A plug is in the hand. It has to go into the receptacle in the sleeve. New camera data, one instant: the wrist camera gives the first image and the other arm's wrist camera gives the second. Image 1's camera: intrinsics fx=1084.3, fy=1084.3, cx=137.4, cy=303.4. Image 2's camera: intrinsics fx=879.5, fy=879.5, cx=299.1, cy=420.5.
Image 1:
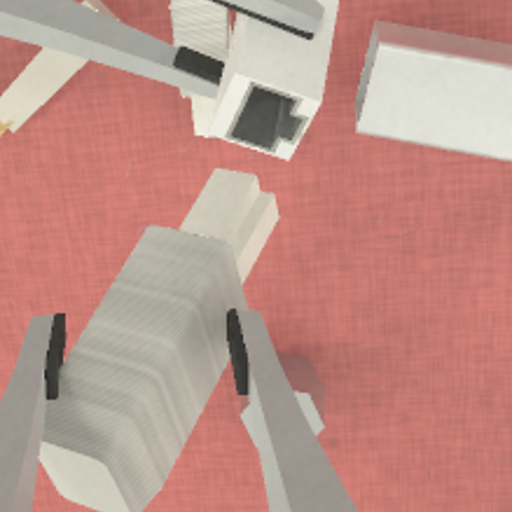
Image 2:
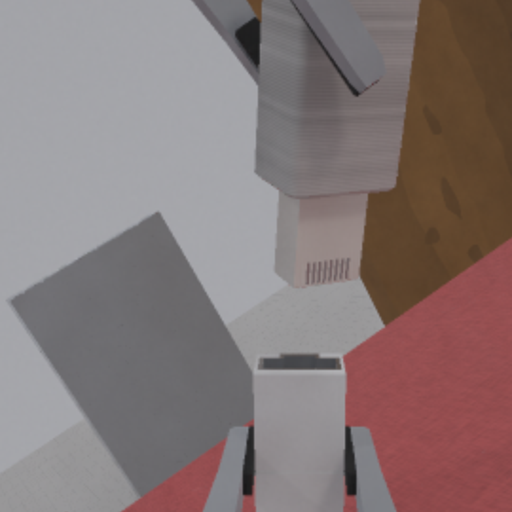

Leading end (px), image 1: (243, 198)
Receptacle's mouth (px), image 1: (262, 118)
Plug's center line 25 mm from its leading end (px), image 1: (170, 325)
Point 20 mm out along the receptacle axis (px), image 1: (241, 218)
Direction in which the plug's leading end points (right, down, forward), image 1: [0.45, -0.75, 0.48]
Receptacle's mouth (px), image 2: (299, 363)
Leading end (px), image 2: (316, 276)
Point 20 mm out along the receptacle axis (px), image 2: (299, 238)
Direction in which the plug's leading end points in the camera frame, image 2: [-0.07, 0.85, 0.52]
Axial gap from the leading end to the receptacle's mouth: 14 mm
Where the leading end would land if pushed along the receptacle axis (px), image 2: (315, 363)
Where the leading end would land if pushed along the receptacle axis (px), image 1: (258, 129)
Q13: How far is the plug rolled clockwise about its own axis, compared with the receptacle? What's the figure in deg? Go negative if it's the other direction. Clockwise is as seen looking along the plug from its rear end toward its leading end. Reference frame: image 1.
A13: -29
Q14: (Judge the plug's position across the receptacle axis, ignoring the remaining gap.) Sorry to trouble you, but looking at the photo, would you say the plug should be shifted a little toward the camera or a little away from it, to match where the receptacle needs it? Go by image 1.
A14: toward
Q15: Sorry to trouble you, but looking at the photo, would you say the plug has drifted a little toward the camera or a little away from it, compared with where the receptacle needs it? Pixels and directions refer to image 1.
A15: away
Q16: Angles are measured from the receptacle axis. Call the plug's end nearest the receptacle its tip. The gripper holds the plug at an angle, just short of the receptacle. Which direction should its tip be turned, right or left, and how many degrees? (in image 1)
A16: Left, 14 degrees
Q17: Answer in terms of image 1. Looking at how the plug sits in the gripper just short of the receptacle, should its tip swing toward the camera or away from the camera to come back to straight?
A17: Its tip should swing 2° away from the camera.
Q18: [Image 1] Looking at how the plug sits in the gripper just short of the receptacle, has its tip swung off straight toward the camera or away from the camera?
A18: Its tip has swung 2° toward the camera.
